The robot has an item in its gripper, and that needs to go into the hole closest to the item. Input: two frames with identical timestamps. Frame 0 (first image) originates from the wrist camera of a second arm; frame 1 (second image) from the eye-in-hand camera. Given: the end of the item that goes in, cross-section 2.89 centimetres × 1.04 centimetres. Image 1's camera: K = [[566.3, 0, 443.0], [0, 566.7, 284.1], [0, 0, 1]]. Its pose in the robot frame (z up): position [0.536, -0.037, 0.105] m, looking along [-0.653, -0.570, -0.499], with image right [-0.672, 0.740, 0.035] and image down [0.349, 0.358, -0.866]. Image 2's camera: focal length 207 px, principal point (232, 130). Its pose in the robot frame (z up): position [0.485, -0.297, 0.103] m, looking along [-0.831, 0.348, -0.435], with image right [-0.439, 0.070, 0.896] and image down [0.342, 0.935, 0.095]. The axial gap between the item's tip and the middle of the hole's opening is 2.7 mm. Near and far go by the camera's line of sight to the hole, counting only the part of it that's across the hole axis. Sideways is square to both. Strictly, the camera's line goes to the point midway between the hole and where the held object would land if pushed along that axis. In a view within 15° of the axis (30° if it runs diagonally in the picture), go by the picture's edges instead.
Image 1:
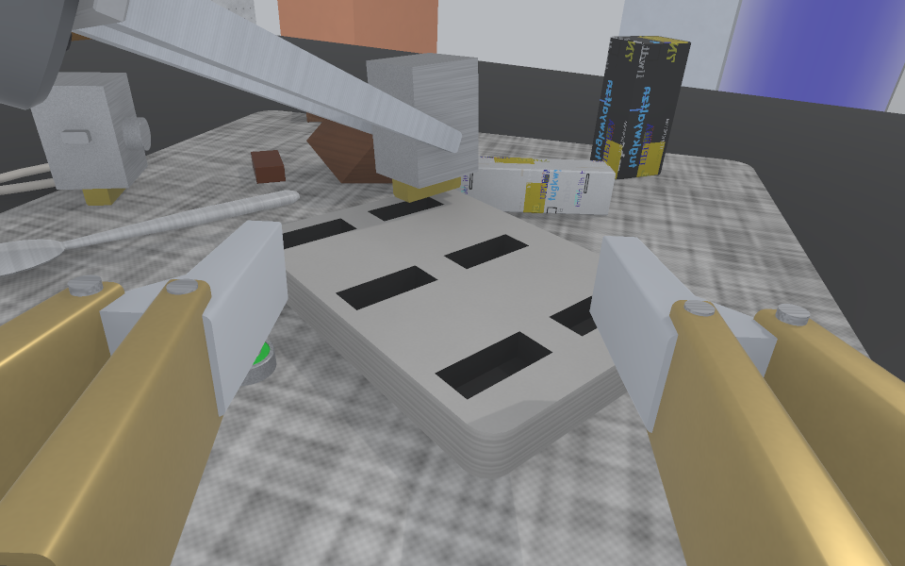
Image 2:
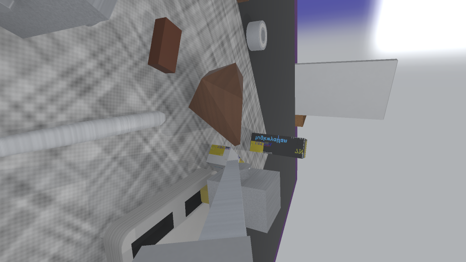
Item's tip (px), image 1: (428, 192)
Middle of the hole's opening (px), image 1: (406, 207)
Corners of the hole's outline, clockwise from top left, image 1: (367, 211), (426, 195), (444, 204), (384, 221)
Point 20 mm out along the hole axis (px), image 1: (406, 160)
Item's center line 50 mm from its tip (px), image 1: (422, 69)
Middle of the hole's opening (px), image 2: (198, 199)
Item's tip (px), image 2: (210, 187)
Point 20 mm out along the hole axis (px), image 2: (220, 205)
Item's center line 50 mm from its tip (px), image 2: (269, 199)
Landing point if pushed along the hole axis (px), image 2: (208, 186)
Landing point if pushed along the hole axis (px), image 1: (427, 198)
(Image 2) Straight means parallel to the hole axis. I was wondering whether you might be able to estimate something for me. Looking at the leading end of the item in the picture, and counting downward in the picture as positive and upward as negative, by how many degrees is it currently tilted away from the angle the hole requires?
+2.1°
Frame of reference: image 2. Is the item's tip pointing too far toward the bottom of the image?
Yes
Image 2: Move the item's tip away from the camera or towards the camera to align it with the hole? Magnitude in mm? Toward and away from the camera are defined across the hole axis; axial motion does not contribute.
Towards, 9.5 mm
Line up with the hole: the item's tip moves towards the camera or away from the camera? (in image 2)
Towards
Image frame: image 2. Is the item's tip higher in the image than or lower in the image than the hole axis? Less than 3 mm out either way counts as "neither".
Higher
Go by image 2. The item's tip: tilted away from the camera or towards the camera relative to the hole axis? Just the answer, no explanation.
Away
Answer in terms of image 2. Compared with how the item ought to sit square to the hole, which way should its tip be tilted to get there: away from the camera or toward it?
Toward it
